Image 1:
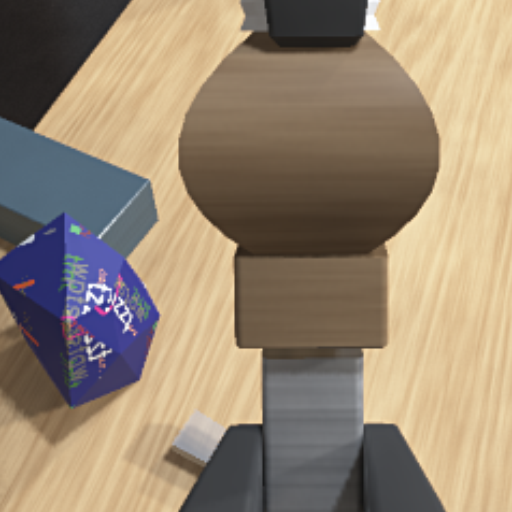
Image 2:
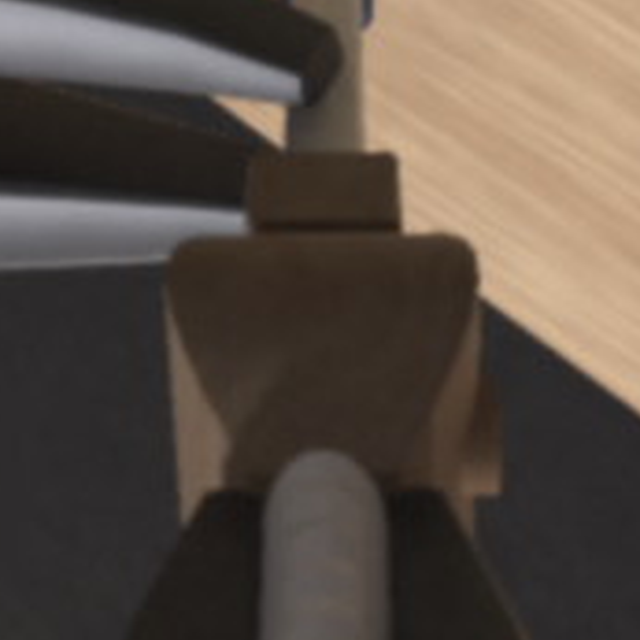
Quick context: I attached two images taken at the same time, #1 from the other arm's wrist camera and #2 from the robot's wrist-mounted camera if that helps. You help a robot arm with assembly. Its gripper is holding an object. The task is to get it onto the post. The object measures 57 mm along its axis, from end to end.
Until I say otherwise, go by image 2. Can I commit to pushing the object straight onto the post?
Yes. It's lined up and straight, so guide it straight on.
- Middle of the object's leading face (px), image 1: [312, 328]
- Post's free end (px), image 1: [312, 345]
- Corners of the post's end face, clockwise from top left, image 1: [264, 334], [360, 333], [363, 358], [260, 358]
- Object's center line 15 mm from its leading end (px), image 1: [311, 189]
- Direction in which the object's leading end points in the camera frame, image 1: [0.01, 1.00, 0.09]
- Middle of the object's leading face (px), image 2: [325, 230]
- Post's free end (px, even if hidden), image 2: [325, 216]
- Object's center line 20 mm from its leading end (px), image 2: [325, 406]
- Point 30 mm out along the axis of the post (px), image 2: [325, 496]
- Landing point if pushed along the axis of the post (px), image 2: [325, 216]
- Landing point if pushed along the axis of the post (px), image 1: [312, 345]
